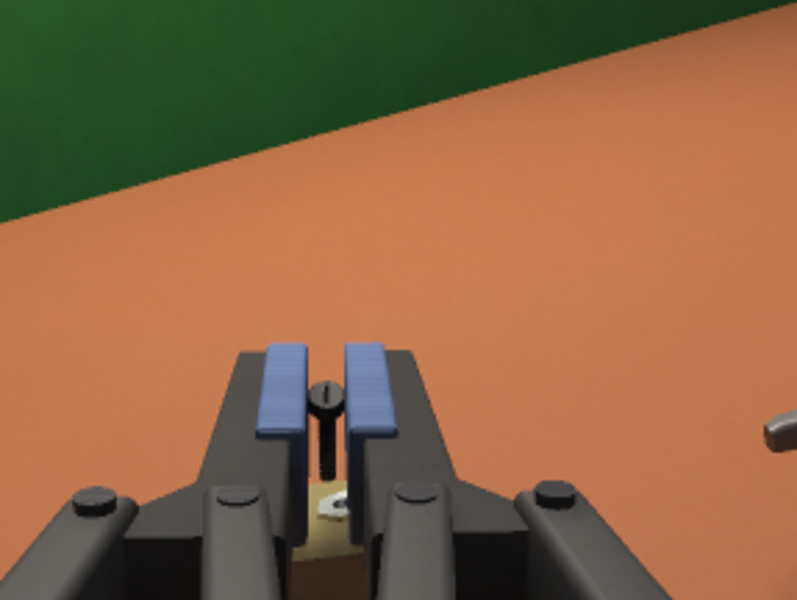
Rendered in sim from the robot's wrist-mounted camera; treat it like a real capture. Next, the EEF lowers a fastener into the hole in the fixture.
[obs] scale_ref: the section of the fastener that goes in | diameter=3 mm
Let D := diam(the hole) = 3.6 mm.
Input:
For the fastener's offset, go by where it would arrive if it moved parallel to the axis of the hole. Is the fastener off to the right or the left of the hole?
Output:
It's off to the left.

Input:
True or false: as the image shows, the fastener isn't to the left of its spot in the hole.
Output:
False

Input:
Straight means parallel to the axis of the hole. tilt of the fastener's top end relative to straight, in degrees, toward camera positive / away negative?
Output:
+31°

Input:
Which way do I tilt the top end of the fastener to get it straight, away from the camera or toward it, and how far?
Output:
Away from the camera, 31 degrees

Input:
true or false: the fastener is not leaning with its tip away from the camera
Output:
false

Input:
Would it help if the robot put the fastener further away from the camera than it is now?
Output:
No

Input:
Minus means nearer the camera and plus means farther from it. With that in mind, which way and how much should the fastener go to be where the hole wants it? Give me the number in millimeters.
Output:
-2.6 mm

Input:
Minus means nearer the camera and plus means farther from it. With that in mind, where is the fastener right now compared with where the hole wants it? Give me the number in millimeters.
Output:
+2.6 mm

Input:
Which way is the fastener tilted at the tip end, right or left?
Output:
Left

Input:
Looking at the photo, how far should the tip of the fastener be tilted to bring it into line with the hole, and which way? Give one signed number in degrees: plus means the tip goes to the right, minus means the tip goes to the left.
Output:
6°
